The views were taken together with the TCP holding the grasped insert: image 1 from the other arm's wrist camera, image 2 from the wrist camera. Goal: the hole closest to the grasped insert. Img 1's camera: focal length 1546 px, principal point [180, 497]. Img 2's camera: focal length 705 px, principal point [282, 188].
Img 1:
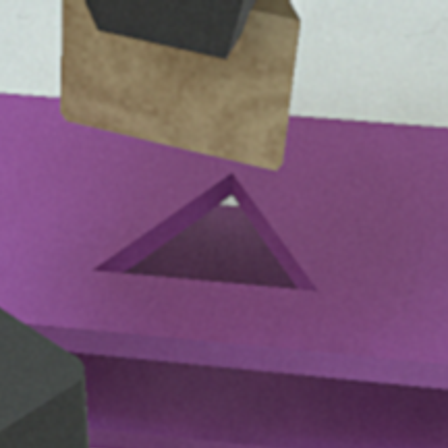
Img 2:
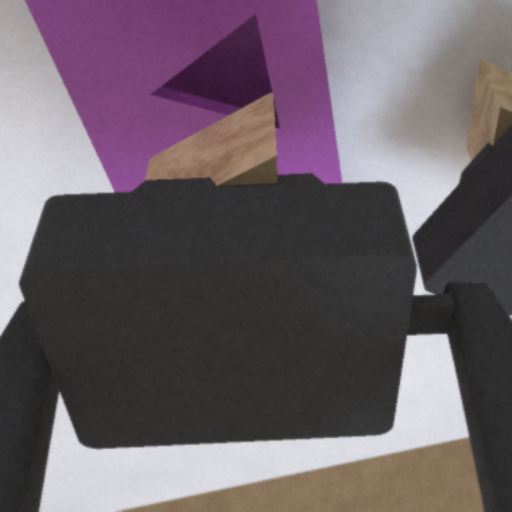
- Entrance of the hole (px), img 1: [214, 242]
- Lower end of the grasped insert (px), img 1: [189, 114]
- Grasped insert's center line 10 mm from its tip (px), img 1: [195, 35]
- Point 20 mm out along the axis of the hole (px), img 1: [214, 98]
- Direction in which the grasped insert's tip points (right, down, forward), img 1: [-0.07, 0.70, 0.71]
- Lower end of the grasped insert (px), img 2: [233, 152]
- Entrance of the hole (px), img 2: [228, 81]
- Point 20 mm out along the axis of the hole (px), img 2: [228, 148]
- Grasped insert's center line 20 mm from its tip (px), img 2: [231, 228]
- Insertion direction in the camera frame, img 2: [-0.05, -0.70, 0.71]
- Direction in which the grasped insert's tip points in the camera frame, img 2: [-0.04, -0.64, 0.76]
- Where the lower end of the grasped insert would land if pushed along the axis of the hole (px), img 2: [233, 93]
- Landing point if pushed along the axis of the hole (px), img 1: [190, 241]
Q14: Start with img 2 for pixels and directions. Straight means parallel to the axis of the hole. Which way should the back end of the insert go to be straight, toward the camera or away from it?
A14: Away from the camera, by 4.5°.
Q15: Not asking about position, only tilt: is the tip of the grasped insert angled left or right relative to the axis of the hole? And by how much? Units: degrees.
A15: 0.7° right
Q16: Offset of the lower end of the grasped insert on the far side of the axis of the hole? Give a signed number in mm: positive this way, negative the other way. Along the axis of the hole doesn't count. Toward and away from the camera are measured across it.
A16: 3
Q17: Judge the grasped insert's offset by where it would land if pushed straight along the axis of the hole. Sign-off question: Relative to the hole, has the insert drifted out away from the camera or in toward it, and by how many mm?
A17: Out away from the camera, 3 mm
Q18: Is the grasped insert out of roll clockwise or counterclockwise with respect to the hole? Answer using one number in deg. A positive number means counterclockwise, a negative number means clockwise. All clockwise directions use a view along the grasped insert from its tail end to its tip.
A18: -8.3
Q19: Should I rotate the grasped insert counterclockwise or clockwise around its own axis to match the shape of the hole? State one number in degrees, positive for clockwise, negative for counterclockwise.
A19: -8.3
